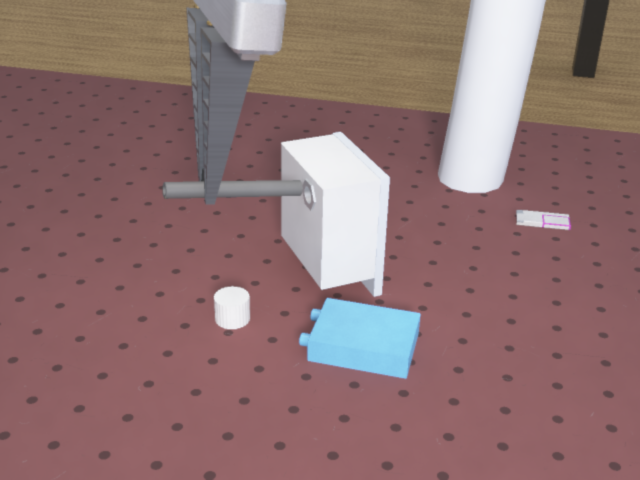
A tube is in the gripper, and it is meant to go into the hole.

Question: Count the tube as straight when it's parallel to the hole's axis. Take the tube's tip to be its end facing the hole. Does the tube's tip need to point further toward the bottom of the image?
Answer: No

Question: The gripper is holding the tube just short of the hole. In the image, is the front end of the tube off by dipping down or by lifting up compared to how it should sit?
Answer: down

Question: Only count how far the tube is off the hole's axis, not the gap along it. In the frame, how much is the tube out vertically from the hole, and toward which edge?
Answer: 5 mm, toward the top edge

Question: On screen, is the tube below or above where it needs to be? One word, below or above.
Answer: above

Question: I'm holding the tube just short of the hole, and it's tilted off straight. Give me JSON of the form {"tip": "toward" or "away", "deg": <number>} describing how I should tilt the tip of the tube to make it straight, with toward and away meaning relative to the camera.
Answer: {"tip": "toward", "deg": 3.8}

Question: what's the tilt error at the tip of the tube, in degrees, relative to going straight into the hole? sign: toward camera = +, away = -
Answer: -3.8°

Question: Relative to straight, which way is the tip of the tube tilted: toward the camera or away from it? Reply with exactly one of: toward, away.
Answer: away
